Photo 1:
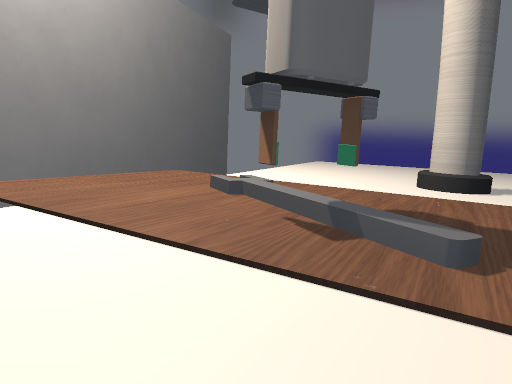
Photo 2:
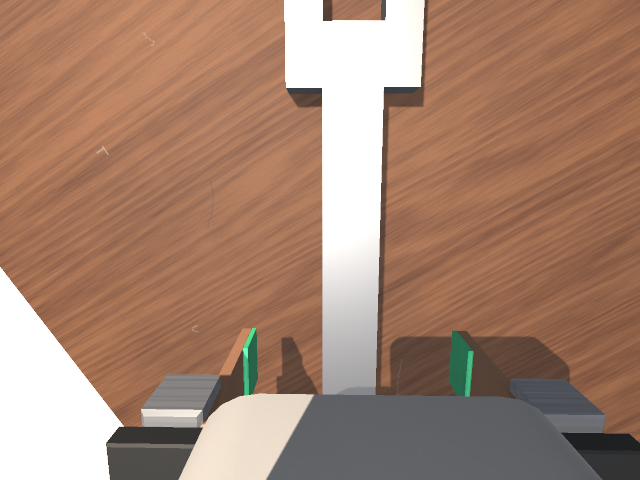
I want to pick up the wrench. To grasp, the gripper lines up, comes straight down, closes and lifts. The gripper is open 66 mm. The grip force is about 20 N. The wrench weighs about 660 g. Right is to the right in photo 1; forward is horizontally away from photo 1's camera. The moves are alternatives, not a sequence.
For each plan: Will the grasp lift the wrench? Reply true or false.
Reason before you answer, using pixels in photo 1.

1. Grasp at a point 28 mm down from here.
Open fingertips: (268, 204) and (341, 200)
Their height above the table: 7 mm
Way in: clear.
The fingers overlap it by 6 mm from their tips.
Width at the pads: 21 mm
Once gripped, the pads press on it head-on.
Weight: about 660 g
Center of mass: (290, 198), 23 mm horizontally from the middle of where it's gripped
The pads can hold that.
Answer: true

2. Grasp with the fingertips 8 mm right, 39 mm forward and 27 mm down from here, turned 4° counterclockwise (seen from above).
Open fingertips: (278, 195) and (337, 192)
Their height above the table: 8 mm
Way in: a finger hits the wrench at (271, 188).
Answer: false

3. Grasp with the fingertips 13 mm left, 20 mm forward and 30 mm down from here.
Open fingertips: (250, 201) and (320, 198)
Their height above the table: 5 mm
Way in: clear.
The fingers overlap it by 8 mm from their tips.
Width at the pads: 21 mm
Once gripped, the pads press on it head-on.
Weight: about 660 g
Center of mass: (290, 198), 1 mm horizontally from the middle of where it's gripped
The pads can hold that.
Answer: true

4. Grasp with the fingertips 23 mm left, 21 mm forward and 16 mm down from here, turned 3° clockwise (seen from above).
Open fingertips: (236, 181) and (310, 181)
Their height above the table: 20 mm
Way in: clear.
Between the pads: nothing. They close 7 mm short of it.
Answer: false

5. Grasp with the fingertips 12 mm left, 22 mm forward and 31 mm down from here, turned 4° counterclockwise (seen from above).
Open fingertips: (253, 203) and (319, 199)
Their height above the table: 4 mm
Way in: clear.
The fingers overlap it by 9 mm from their tips.
Width at the pads: 22 mm
Once gripped, the pads press on it head-on.
Weight: about 660 g
Center of mass: (290, 198), 3 mm horizontally from the middle of where it's gripped
The pads can hold that.
Answer: true

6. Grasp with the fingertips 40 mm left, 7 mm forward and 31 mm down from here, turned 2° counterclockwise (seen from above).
Open fingertips: (212, 204) and (289, 200)
Their height above the table: 4 mm
Way in: a finger hits the wrench at (296, 192).
Answer: false
